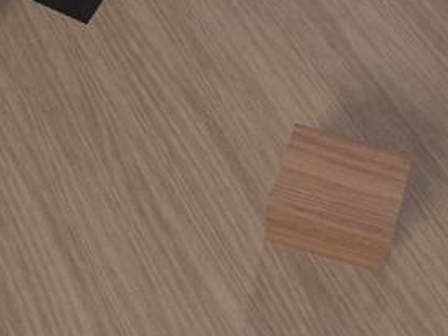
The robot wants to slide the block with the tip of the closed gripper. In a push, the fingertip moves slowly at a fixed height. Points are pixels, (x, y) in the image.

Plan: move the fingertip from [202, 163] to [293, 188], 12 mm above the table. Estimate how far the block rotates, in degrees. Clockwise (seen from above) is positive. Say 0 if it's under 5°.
0
